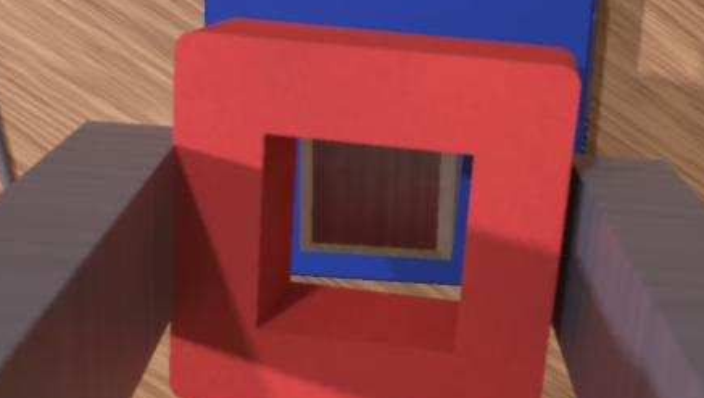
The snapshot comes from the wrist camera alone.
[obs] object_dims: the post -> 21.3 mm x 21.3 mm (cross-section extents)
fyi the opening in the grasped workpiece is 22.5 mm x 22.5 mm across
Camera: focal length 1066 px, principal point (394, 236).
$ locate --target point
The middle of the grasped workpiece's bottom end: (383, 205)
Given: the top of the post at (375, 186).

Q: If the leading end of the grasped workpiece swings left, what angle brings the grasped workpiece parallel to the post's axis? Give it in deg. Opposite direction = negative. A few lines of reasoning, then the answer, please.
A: Leading end at (383, 205)
10 mm back along its center line: (370, 227)
If it were straight, that would be at (374, 231)
The difference has a component of 4.9 px left
At about 8.72 px/mm, that's 4.9 / 8.72 = 0.6 mm
Its tail end leans asin(0.6 / 10) = 3° that way, so its leading end points right
So: 3
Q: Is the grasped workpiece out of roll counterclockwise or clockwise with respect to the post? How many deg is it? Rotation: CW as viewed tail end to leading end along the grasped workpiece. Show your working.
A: Across its leading end, its midline runs from (216, 187) to (556, 224)
Matched to the post, that would run from (216, 193) to (557, 218)
So it's rolled about 2° clockwise
So: 2° clockwise
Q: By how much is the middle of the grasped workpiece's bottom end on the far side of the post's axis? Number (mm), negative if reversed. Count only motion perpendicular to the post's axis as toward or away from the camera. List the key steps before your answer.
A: Leading end at (383, 205), post at (375, 186)
Gap along the axis ≈ 12.0 mm
Pushed straight on, it lands at (392, 179)
Its miss has a component of 12.1 px towards the camera
Scale that way ≈ 7.13 px/mm
Offset = 12.1 / 7.13 = 1.7 mm
So: -1.7
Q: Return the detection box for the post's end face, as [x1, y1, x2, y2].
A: [311, 120, 442, 250]
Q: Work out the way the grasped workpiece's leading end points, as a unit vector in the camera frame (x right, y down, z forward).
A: [0.14, -0.28, 0.95]
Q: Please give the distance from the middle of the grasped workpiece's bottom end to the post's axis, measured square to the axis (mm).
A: 2.5
